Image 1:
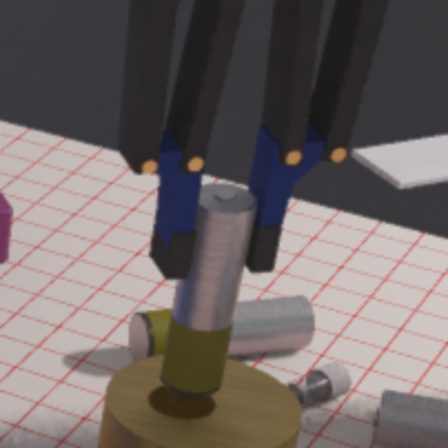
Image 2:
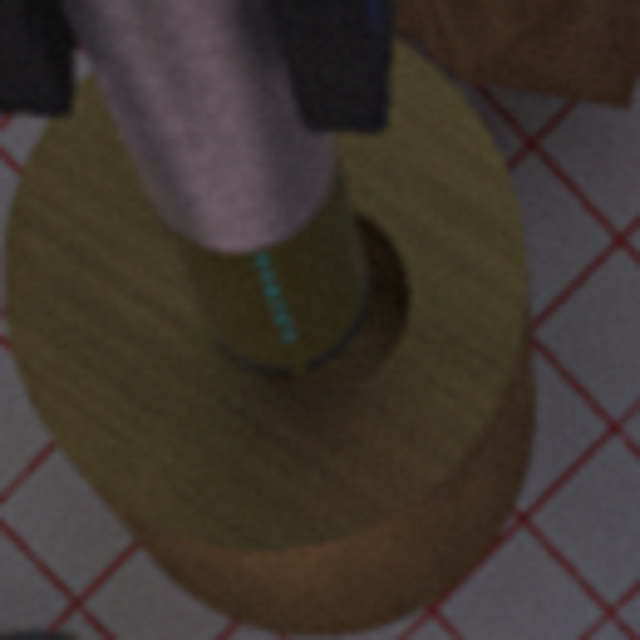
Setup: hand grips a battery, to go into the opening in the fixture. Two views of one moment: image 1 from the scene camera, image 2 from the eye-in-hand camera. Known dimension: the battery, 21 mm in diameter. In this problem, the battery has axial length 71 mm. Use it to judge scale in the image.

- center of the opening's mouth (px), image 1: (181, 401)
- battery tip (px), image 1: (190, 381)
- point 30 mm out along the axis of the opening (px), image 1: (194, 325)
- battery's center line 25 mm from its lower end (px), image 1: (202, 318)
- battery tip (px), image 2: (283, 289)
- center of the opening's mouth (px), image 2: (318, 297)
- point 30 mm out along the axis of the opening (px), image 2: (270, 153)
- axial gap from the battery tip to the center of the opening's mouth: 6.5 mm
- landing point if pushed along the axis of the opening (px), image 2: (293, 315)
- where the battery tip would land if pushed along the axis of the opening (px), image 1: (187, 397)
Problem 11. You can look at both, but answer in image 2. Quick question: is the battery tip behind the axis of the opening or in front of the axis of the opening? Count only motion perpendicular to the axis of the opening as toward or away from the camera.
in front
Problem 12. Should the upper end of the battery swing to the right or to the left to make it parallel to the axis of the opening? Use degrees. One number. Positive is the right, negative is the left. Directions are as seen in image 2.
-1.2
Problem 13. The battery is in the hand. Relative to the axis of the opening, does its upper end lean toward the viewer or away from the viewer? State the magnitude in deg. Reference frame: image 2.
1.8° away
